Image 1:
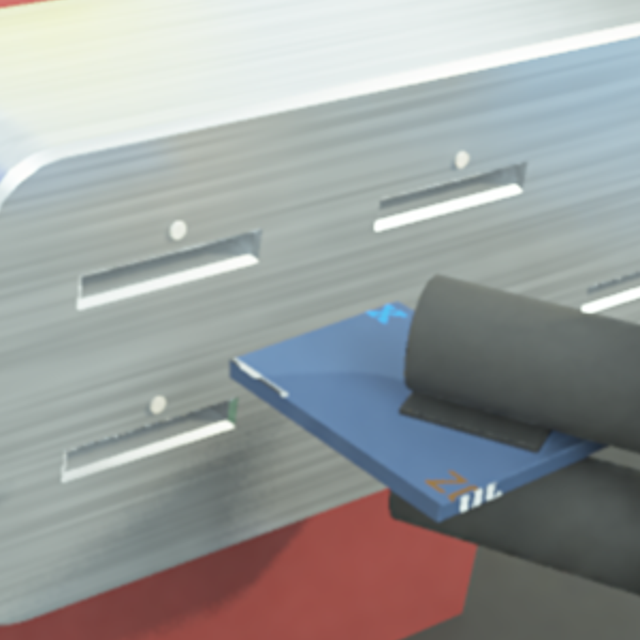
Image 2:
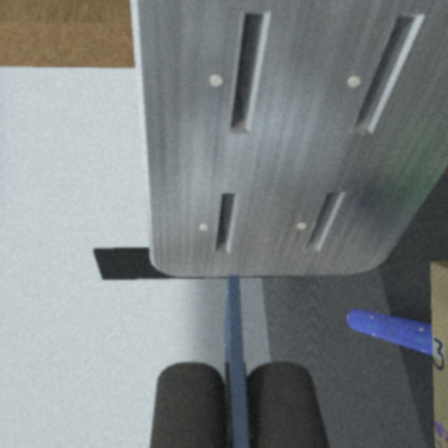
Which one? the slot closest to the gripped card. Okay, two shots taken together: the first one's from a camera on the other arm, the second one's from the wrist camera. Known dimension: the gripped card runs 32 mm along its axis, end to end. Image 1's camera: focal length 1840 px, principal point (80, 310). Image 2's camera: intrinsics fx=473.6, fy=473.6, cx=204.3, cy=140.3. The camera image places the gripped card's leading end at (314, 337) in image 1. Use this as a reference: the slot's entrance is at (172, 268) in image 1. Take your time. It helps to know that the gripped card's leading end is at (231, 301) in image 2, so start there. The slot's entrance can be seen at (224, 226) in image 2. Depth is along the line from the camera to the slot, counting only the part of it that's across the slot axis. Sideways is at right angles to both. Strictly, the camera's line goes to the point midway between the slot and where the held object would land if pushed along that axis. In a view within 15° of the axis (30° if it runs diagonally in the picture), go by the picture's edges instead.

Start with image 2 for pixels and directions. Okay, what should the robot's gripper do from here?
Swing the gripped card's tail end 2.5 degrees right, pivoting on its leading end. Turn it 2.7 degrees clockwise, as seen from its tail end. Shift the gripped card 0.0041 m to the far side. Then guide it straight in.
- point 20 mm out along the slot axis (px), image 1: (281, 347)
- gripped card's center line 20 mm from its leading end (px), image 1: (442, 419)
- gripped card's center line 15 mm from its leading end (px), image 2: (234, 381)
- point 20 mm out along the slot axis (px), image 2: (231, 307)
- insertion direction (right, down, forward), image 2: [-0.04, -0.74, 0.68]
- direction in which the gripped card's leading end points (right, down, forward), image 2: [0.00, -0.73, 0.68]
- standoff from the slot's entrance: 0.0206 m
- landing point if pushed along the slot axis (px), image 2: (224, 216)
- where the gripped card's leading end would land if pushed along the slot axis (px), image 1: (200, 257)

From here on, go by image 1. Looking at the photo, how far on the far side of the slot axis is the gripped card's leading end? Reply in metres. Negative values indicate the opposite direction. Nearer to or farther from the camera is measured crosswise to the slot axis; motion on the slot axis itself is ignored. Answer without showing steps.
0.0028

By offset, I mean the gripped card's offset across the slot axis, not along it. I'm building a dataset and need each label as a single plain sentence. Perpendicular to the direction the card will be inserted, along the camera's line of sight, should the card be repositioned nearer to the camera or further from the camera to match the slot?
It should be repositioned nearer to the camera.

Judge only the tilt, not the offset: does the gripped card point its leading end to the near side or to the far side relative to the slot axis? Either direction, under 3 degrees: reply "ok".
ok
